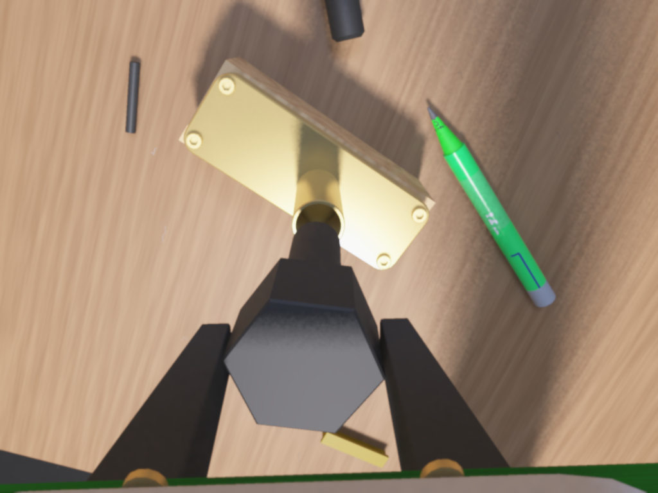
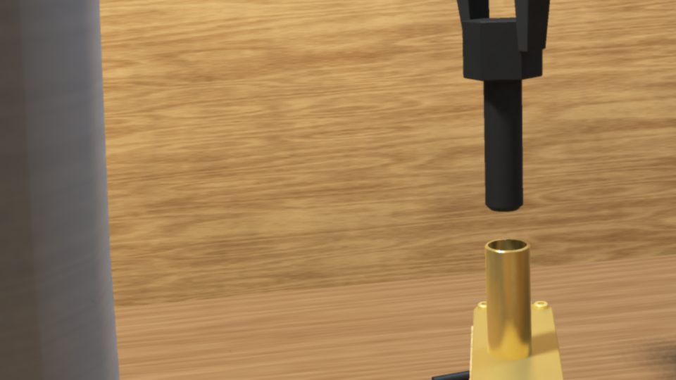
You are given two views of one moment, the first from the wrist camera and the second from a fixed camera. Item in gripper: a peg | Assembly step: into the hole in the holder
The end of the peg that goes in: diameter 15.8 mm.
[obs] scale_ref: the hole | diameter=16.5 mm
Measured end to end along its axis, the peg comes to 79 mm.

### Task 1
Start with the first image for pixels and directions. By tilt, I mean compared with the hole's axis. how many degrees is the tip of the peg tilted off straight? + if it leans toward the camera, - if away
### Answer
-2.0°
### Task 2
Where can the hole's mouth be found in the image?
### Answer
(318, 225)
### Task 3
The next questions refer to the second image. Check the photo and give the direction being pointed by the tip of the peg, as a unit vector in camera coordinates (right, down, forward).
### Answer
[0.04, 0.98, 0.20]
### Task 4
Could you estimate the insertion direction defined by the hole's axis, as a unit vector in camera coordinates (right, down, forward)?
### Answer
[0.06, 0.97, 0.24]
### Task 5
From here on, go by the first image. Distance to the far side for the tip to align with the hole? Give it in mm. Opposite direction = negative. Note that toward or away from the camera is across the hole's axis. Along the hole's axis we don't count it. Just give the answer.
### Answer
-1
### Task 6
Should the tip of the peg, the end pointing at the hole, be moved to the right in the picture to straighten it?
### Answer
No
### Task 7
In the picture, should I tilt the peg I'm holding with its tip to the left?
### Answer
Yes
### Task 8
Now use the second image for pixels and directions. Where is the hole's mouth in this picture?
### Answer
(507, 244)
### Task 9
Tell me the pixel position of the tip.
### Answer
(504, 208)
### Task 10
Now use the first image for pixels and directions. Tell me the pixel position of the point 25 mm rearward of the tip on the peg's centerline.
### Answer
(313, 270)
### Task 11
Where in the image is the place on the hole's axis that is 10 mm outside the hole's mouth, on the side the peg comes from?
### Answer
(318, 235)
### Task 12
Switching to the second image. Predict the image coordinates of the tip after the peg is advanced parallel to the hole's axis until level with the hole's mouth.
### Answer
(505, 244)
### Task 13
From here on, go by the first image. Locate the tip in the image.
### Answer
(316, 242)
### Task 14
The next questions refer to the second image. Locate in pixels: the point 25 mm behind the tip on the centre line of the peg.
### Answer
(503, 150)
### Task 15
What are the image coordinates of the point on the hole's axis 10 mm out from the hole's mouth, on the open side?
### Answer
(506, 222)
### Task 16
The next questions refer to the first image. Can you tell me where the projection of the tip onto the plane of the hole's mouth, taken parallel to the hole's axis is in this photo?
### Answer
(316, 227)
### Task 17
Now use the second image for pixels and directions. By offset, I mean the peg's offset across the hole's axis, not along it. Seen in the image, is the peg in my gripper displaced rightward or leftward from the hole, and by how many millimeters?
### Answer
Leftward, 1 mm
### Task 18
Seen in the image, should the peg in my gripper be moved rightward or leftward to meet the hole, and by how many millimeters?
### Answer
Rightward, 1 mm
